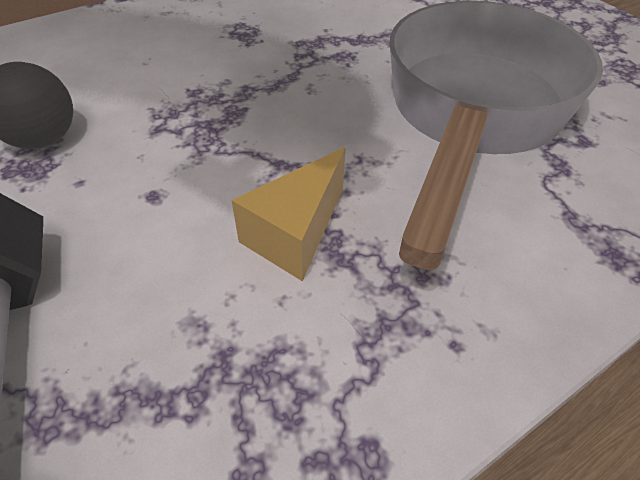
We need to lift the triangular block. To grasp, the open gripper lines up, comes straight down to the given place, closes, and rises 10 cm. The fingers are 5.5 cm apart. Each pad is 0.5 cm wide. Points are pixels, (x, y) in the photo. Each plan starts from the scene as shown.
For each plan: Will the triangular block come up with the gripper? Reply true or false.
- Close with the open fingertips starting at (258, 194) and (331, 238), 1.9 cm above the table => true
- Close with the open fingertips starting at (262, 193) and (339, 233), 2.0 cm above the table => true
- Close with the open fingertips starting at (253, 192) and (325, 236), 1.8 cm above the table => true
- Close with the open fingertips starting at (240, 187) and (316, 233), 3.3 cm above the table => true
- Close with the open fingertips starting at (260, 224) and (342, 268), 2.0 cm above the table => false
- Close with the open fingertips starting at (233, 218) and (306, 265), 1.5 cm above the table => true
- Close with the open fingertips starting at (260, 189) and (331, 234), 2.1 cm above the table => true
